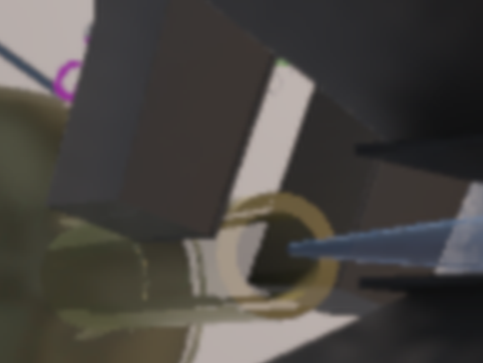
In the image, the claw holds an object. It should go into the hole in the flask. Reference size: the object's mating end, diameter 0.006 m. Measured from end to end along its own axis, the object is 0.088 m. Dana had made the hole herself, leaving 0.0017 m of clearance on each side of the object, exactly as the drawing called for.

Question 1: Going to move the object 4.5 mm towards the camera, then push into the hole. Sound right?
No. That move goes the wrong way. Swing the object's rear end 2° up in the image, pivoting on its tip. Shift the object 4.5 mm away from the camera. Then push it straight in.

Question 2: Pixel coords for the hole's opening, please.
(278, 256)

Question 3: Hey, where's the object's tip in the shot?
(293, 249)

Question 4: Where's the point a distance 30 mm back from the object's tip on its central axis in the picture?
(451, 244)

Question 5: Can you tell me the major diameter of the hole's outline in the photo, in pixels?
91 px

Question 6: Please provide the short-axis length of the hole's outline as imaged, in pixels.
83 px

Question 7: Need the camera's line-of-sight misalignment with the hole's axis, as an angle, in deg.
25°

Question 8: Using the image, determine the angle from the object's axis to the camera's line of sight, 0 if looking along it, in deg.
25°

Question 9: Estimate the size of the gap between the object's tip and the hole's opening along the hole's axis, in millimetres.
13.0 mm

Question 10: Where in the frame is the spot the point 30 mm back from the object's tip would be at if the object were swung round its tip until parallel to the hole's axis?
(451, 231)

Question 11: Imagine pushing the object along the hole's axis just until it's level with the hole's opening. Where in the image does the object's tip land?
(237, 256)
